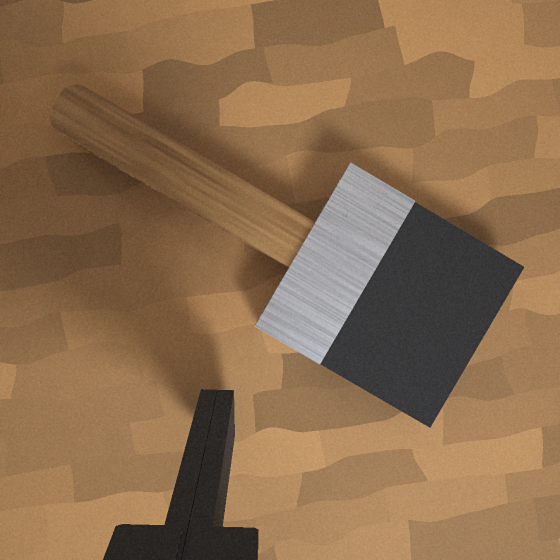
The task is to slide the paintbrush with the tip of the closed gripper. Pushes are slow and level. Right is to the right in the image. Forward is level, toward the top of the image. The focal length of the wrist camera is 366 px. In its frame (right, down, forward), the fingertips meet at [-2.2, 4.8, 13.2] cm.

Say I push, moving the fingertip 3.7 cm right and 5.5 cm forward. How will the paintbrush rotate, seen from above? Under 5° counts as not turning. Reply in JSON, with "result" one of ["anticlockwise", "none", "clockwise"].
{"result": "none"}
